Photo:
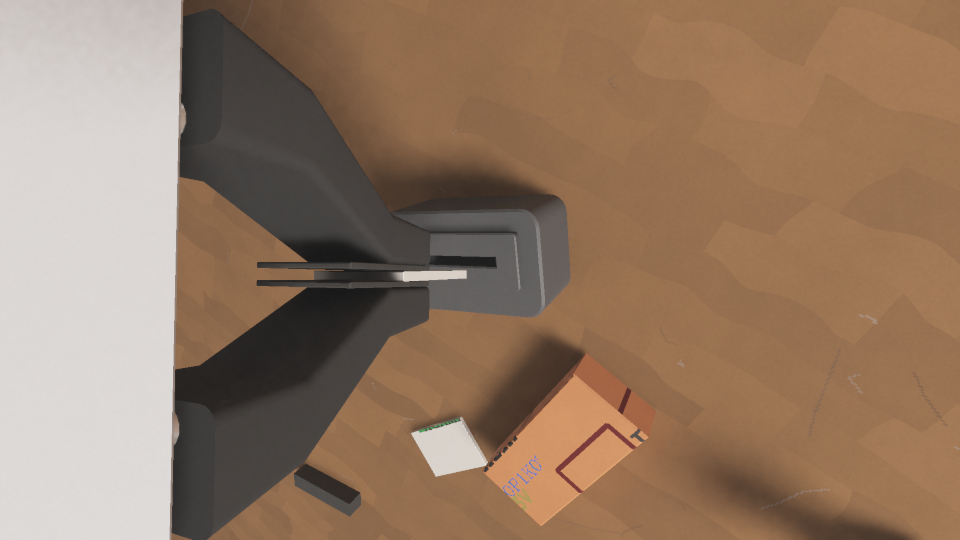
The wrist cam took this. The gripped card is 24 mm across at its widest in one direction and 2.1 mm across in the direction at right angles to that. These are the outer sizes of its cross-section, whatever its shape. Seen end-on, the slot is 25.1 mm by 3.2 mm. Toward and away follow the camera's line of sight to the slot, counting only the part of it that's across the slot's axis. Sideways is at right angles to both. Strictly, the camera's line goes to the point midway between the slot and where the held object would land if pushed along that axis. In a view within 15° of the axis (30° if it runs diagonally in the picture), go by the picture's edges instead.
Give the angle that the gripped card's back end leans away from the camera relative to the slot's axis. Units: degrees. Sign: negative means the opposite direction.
-13

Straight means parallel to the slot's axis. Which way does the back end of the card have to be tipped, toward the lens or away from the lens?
Away from the lens

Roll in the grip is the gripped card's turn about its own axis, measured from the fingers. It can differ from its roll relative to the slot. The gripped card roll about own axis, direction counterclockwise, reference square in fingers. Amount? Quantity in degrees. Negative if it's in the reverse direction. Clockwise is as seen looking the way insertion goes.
0

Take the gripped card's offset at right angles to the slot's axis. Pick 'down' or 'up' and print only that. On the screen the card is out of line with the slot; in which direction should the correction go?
down

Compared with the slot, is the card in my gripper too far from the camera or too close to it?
It's too close to the camera.

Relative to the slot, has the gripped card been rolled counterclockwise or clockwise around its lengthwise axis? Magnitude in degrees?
Counterclockwise, 1°

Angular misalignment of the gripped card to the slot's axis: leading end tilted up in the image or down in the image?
Down

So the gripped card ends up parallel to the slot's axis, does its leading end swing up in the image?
Yes
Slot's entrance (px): (459, 261)
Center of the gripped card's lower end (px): (427, 273)
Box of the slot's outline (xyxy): [425, 255, 495, 267]
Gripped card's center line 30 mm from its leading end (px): (362, 275)
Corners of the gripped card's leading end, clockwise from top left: (391, 269), (466, 270), (466, 278), (391, 277)
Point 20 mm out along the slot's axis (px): (424, 281)
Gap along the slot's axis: 18.6 mm
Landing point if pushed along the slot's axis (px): (460, 255)
